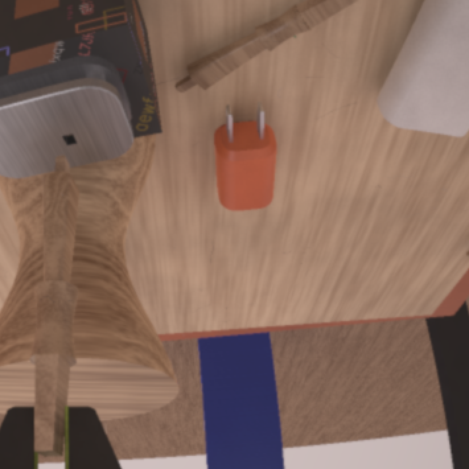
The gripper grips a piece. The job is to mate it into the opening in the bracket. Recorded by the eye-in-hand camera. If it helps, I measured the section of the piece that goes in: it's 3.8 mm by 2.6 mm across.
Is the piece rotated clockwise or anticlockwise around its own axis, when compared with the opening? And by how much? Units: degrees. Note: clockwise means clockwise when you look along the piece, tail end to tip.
Unclear from this view: probably between 13.0 degrees clockwise and 21.0 degrees anticlockwise. A closer look or another angle would help.

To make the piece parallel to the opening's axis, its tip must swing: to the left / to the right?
left

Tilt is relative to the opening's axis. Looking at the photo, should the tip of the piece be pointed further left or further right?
It should be pointed further left.

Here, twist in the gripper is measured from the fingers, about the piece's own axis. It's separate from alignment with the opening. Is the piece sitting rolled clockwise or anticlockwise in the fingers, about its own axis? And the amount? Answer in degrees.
Can't tell exactly from this view: somewhere between 0.0 degrees and 33.0 degrees anticlockwise. A closer look or another angle would help.

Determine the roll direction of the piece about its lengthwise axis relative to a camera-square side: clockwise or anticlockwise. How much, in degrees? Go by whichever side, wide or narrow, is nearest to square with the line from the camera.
Hard to tell from this view: somewhere between 7.0 degrees anticlockwise and 41.0 degrees anticlockwise. A closer look or another angle would help.

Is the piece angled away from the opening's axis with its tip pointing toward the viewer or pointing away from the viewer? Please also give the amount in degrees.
0.7 degrees toward
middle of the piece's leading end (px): (62, 158)
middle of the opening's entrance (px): (69, 139)
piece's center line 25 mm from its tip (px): (59, 238)
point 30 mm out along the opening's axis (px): (70, 231)
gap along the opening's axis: 0.007 m
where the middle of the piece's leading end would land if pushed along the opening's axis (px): (62, 138)
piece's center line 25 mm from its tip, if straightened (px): (62, 237)
